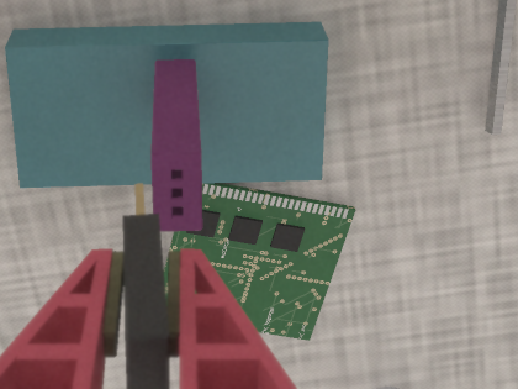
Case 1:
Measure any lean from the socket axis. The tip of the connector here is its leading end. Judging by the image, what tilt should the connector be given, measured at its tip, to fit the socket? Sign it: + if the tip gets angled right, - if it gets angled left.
4°
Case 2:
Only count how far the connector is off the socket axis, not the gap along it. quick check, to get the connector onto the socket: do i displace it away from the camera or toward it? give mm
away from the camera, 18.5 mm
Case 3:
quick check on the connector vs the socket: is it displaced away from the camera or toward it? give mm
toward the camera, 18.5 mm
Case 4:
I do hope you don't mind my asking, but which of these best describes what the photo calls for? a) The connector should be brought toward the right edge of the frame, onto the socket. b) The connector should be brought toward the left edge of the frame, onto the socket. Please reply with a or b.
a
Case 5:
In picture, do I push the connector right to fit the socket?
Yes
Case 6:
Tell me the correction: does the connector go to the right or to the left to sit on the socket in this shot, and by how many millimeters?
To the right, 7.6 millimeters
